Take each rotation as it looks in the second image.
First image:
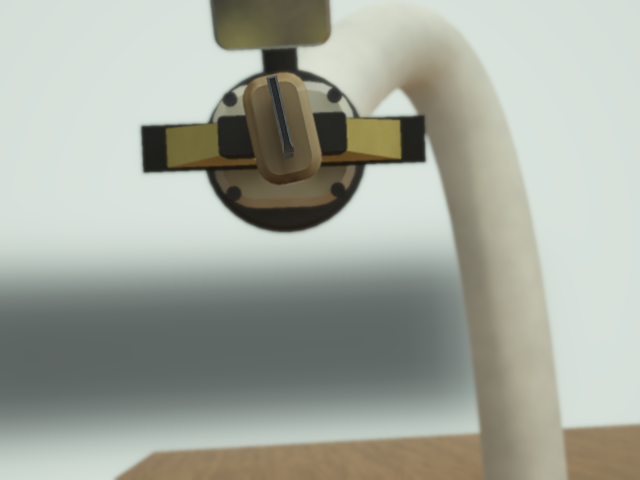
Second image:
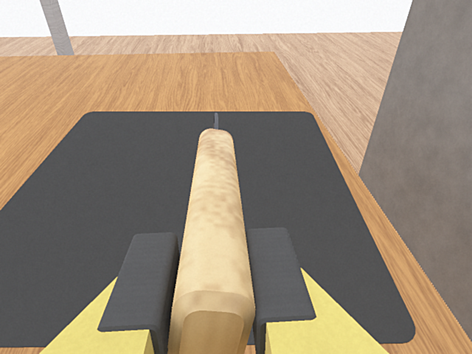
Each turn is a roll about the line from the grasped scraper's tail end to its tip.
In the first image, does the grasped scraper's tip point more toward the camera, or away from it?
toward
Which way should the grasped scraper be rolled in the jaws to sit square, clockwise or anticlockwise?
anticlockwise
